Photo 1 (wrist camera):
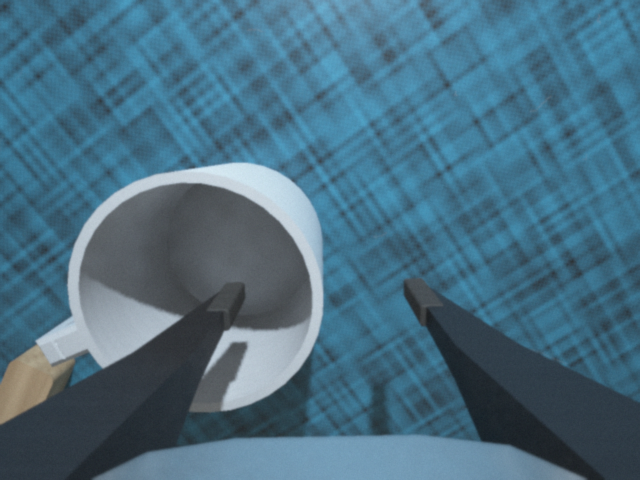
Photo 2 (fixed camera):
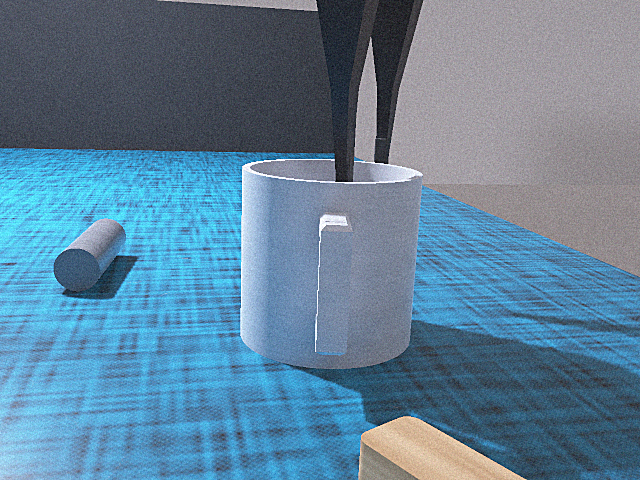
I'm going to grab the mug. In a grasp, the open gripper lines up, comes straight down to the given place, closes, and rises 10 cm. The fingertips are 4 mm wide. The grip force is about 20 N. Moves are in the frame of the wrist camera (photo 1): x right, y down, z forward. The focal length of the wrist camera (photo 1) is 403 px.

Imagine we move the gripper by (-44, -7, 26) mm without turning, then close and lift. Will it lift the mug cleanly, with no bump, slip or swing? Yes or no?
No

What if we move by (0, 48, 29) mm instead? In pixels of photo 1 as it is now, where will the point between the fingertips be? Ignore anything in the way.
(324, 387)

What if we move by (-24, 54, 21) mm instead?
(267, 409)
